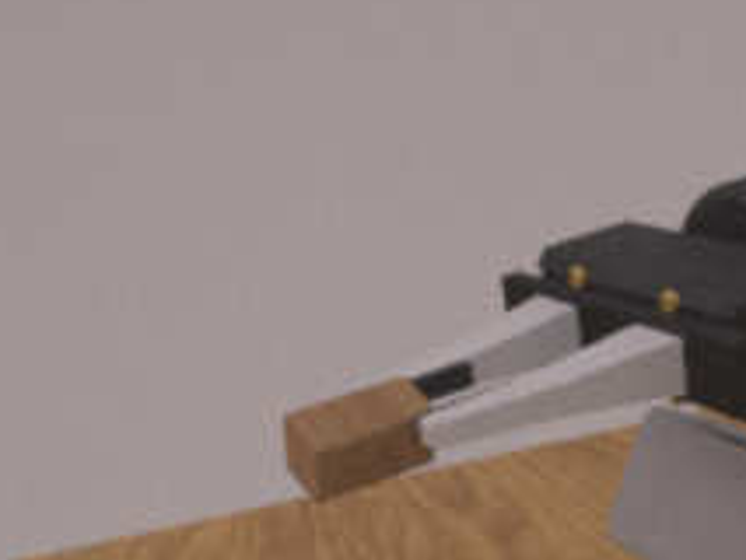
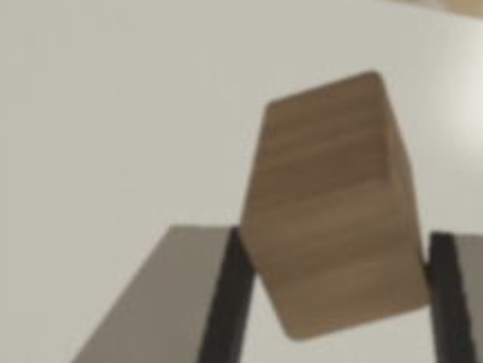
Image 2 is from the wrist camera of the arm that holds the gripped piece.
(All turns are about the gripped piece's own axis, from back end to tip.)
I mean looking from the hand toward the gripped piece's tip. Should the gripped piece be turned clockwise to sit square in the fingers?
yes
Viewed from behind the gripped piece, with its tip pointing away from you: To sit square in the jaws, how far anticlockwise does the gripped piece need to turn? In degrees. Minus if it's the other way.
-20
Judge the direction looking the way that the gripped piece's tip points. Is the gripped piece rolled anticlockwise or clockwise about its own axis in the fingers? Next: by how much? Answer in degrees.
anticlockwise, 20 degrees
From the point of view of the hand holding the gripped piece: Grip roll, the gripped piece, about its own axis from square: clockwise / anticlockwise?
anticlockwise
